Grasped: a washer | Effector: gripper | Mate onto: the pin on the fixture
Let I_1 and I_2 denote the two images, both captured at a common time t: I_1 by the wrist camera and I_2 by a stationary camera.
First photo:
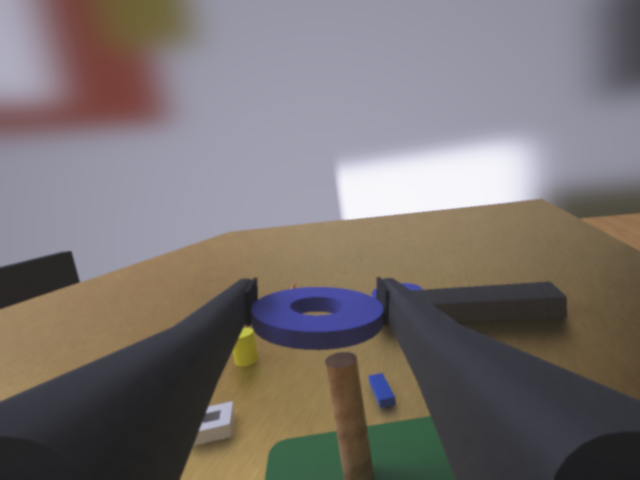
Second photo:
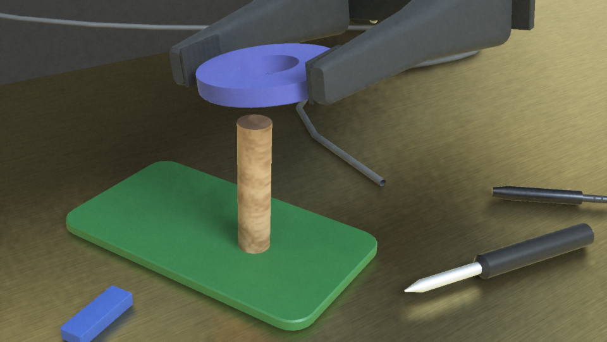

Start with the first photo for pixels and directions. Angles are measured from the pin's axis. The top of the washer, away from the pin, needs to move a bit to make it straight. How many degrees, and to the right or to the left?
9° to the left

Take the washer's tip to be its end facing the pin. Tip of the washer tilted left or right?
Left
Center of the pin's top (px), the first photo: (341, 359)
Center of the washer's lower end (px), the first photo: (317, 321)
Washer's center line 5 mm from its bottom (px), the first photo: (317, 309)
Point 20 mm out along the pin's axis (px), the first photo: (333, 312)
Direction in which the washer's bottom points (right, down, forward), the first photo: [0.00, 0.99, 0.16]
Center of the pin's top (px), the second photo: (254, 121)
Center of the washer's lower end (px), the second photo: (270, 82)
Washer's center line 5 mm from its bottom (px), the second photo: (269, 68)
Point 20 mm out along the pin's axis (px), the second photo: (254, 70)
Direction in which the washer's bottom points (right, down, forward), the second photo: [0.09, 0.90, 0.42]
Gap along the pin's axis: 17.4 mm
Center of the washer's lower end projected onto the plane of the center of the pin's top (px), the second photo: (270, 126)
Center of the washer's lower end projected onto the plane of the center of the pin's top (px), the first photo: (323, 362)

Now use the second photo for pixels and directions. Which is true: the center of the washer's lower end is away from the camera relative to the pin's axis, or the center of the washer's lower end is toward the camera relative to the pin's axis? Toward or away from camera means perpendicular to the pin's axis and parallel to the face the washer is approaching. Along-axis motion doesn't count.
Toward

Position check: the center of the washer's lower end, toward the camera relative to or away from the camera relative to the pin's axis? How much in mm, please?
Toward, 4.0 mm

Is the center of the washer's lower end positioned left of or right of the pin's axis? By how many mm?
Right, 5.6 mm

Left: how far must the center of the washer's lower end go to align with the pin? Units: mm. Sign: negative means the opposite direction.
+5.6
